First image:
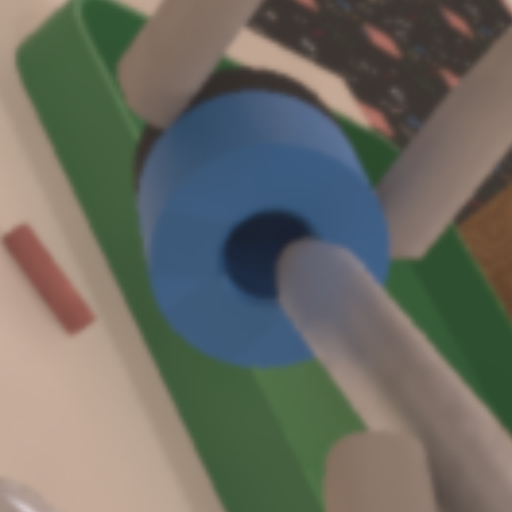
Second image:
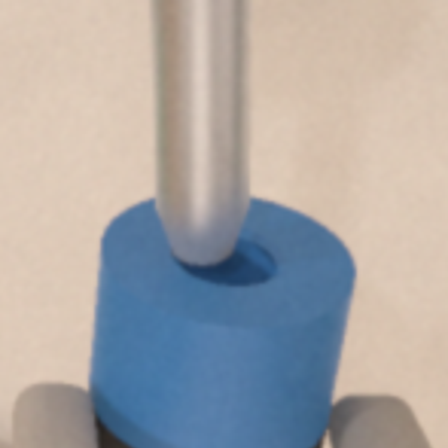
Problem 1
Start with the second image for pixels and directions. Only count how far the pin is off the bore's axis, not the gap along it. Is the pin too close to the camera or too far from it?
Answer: Too close

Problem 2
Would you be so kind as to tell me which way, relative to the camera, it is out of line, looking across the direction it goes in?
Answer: Toward the camera

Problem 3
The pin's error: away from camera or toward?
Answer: Toward the camera.

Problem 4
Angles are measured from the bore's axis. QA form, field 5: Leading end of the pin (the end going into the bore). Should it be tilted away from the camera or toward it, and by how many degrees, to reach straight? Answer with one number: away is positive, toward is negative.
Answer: -6.4°

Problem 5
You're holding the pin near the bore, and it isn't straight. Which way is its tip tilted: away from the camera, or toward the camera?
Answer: away

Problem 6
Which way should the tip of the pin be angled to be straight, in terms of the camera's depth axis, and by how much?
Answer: Toward the camera, 6.4°

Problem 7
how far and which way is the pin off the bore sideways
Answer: 2.3 mm left

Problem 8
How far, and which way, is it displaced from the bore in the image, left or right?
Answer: 2.3 mm left

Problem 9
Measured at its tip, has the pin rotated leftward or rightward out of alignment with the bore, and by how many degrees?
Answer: Rightward, 6.1°

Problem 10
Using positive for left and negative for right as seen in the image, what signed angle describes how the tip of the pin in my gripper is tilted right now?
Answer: -6.1°
